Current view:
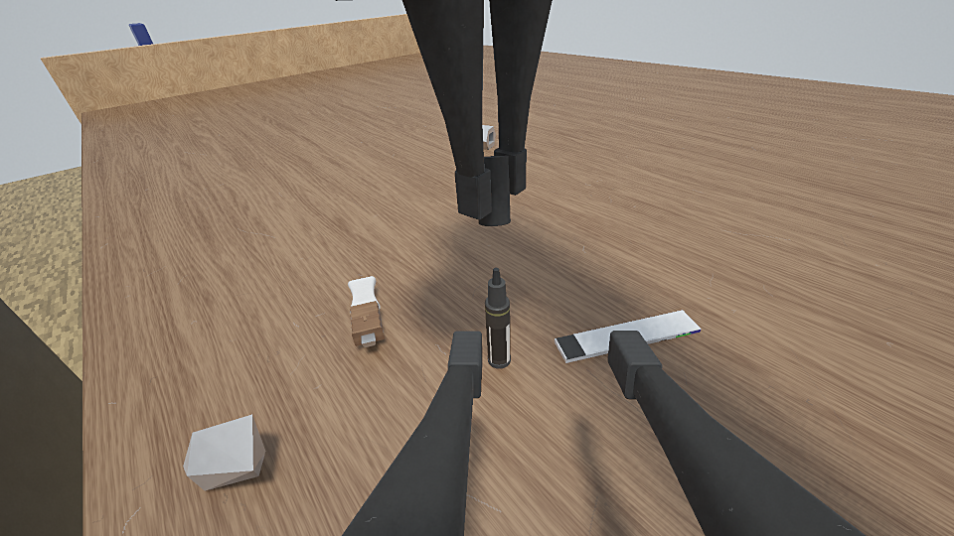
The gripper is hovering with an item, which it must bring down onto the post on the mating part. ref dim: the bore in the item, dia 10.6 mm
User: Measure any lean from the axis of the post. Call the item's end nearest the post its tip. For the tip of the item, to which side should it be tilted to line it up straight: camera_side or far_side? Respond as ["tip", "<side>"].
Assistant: ["tip", "far_side"]
